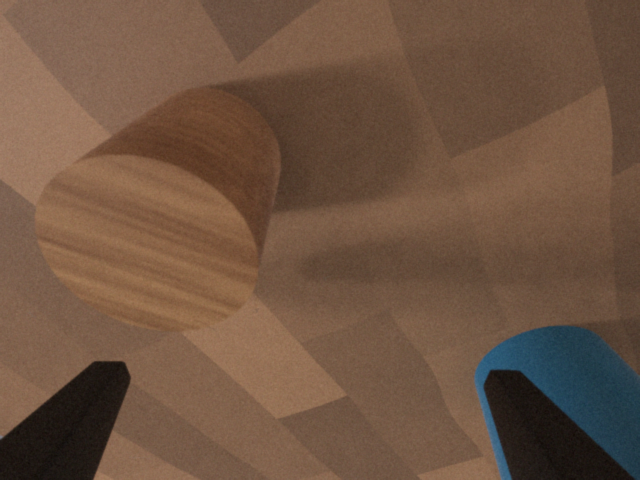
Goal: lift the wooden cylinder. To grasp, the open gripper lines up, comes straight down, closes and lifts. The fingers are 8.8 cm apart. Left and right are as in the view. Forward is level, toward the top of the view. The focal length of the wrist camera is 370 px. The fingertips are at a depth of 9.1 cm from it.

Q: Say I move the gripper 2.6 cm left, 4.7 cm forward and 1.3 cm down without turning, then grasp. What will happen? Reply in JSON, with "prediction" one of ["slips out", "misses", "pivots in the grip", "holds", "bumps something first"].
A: {"prediction": "holds"}

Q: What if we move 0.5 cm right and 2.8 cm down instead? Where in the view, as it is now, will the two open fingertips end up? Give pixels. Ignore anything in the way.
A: (184, 292) and (469, 299)

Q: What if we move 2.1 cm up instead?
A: (82, 460) and (525, 467)

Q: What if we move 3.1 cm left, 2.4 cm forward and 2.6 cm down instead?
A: (28, 230) and (357, 239)

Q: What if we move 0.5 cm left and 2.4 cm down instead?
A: (146, 301) and (440, 308)
